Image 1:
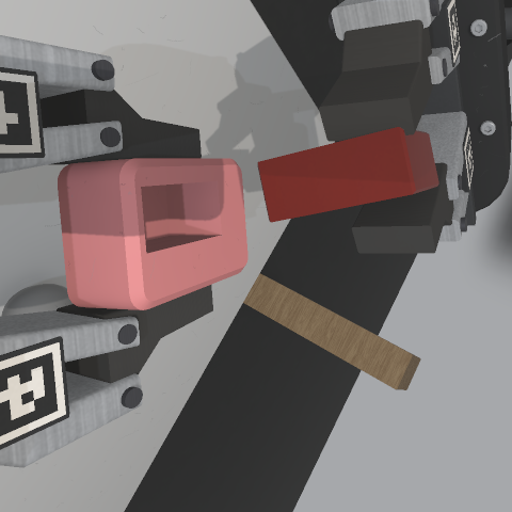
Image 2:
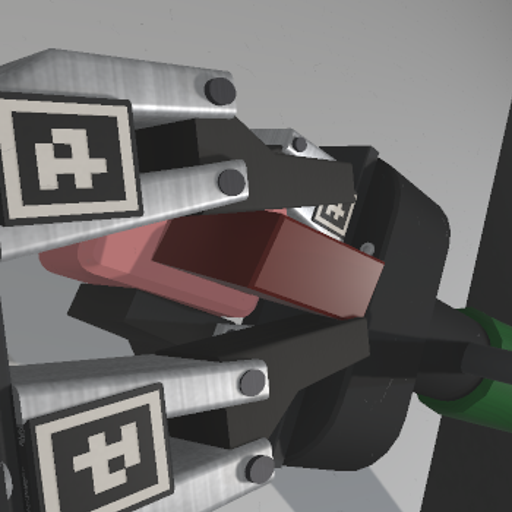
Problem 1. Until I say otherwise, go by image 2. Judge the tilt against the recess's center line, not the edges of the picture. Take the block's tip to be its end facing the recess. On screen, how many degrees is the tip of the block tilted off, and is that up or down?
8.2°, up

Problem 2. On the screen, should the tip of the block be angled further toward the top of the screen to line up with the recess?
No

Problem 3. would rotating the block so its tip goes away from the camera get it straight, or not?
no

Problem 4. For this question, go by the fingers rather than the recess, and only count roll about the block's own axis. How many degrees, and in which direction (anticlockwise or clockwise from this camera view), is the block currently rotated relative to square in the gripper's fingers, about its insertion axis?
27.9°, clockwise

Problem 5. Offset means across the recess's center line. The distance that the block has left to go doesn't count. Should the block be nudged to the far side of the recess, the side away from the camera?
Yes

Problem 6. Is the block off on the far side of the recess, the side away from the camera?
No

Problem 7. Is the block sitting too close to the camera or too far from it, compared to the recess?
Too close
